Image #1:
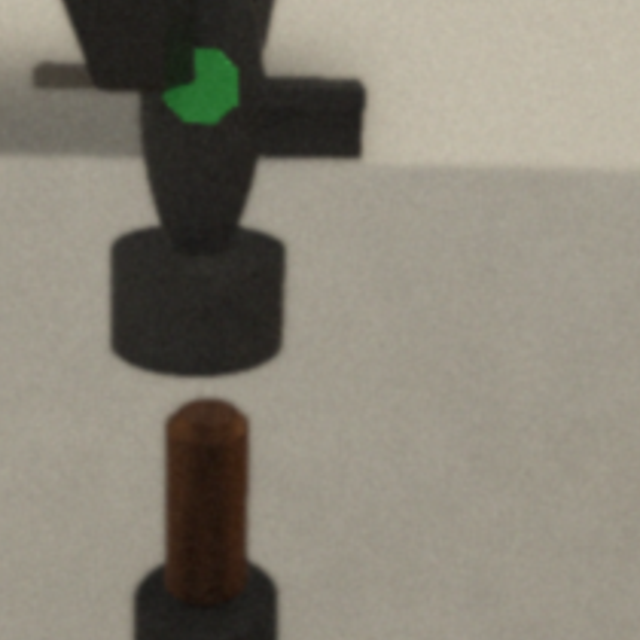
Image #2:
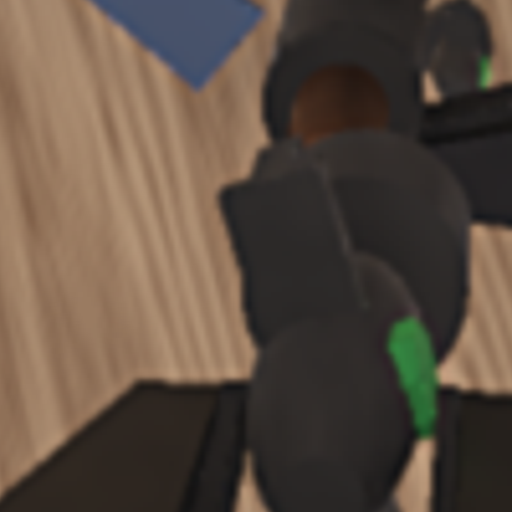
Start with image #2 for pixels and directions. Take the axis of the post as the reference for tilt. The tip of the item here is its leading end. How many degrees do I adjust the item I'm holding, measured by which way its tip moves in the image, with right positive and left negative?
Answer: -2°

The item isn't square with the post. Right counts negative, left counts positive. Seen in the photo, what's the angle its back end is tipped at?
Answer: 2°

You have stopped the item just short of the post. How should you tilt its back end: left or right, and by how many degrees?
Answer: Right, 2°

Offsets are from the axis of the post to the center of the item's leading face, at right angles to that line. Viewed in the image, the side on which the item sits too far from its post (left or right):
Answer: Right

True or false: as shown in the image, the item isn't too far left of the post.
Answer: True
